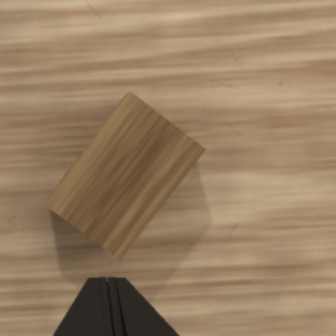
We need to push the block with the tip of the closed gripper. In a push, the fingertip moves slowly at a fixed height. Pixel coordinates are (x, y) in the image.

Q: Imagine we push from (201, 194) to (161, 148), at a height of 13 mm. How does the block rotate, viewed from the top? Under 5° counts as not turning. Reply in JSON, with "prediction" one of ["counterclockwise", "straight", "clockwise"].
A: {"prediction": "counterclockwise"}
